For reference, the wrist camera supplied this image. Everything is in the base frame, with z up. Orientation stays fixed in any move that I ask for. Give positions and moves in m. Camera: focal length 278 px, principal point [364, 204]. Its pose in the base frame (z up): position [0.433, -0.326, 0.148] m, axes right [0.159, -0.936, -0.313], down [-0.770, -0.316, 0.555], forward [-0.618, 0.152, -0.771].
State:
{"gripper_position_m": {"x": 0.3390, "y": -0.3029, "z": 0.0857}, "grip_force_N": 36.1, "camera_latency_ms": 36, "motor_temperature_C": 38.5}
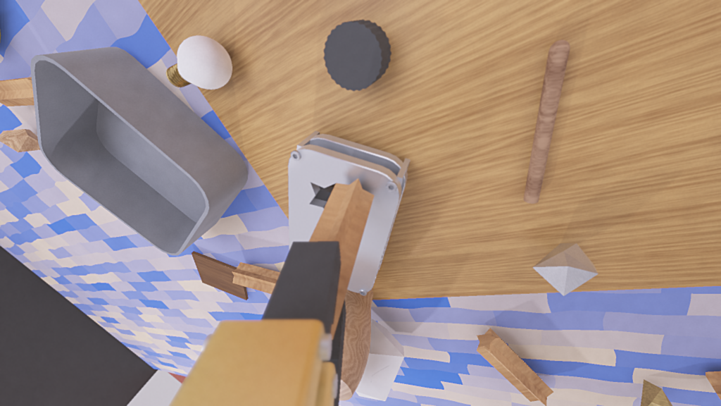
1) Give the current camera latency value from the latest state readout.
36 ms

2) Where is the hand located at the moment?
{"x": 0.3390, "y": -0.3029, "z": 0.0857}

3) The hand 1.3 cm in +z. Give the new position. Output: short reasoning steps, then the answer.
Now at {"x": 0.3390, "y": -0.3029, "z": 0.0857}
Move by {"x": 0.0000, "y": 0.0000, "z": 0.0130}
x: 0.3390 + 0.0000 = 0.3390
y: -0.3029 + 0.0000 = -0.3029
z: 0.0857 + 0.0130 = 0.0987
Answer: {"x": 0.3390, "y": -0.3029, "z": 0.0987}

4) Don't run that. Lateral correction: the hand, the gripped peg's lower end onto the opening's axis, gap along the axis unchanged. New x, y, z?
{"x": 0.3260, "y": -0.2868, "z": 0.0857}
